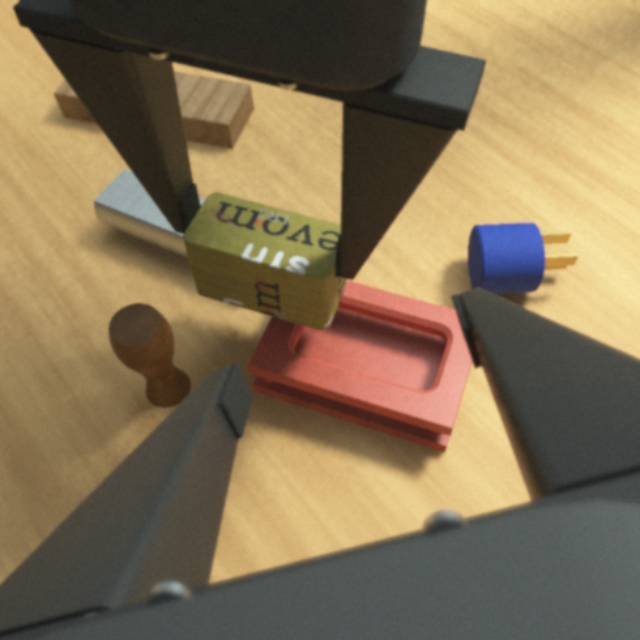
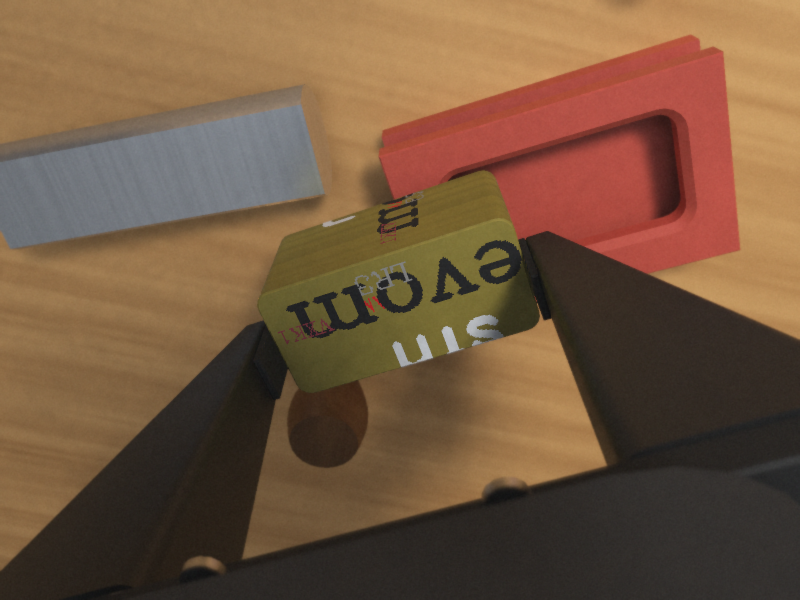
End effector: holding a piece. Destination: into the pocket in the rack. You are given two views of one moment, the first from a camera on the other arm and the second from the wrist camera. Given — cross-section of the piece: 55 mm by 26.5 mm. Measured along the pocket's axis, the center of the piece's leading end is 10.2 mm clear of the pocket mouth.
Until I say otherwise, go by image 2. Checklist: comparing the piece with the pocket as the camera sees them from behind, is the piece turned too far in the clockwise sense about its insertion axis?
No

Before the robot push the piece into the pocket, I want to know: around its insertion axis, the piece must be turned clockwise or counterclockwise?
Clockwise

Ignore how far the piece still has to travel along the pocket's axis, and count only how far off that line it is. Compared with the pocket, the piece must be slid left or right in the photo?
Right

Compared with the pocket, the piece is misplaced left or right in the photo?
Left

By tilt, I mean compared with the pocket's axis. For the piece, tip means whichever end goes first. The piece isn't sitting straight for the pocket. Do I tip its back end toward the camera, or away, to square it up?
Away

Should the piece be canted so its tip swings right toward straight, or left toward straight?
Right
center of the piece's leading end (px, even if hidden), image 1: (272, 288)
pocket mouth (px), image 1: (370, 339)
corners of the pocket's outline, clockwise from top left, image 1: (315, 292), (451, 330), (431, 392), (288, 348)
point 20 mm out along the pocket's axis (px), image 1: (372, 310)
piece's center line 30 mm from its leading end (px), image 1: (267, 235)
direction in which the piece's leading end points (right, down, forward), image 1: [-0.04, 0.54, 0.84]
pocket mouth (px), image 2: (566, 201)
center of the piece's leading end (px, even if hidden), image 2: (399, 251)
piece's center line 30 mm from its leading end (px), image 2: (399, 309)
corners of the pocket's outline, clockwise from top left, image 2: (440, 181), (677, 111), (690, 221), (470, 280)
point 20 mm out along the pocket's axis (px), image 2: (582, 235)
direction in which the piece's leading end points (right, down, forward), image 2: [0.00, -0.47, 0.88]
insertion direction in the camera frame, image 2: [0.03, -0.51, 0.86]
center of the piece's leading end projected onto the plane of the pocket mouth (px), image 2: (400, 233)
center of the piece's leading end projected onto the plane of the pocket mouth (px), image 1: (274, 303)

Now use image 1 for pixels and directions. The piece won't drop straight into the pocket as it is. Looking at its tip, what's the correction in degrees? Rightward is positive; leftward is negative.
+3°
